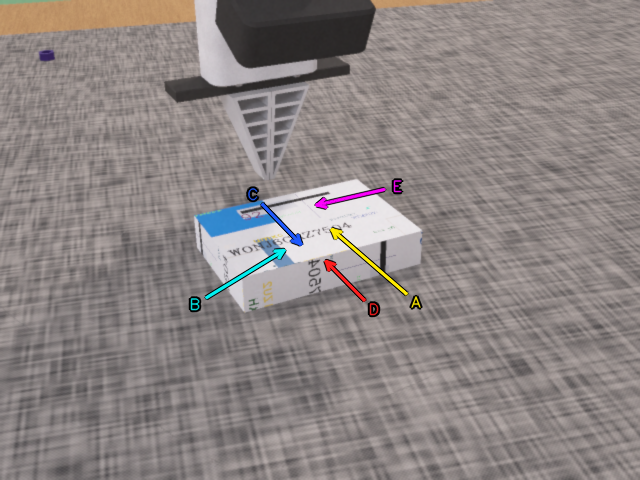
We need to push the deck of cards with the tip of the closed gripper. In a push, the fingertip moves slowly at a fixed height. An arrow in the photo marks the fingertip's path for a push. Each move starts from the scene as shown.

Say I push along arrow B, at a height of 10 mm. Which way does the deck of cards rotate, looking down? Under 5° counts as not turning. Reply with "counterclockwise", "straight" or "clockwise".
straight

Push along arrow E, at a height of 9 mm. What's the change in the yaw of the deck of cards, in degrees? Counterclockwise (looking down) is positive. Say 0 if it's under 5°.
16

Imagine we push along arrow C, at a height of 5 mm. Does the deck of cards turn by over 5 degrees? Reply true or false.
false
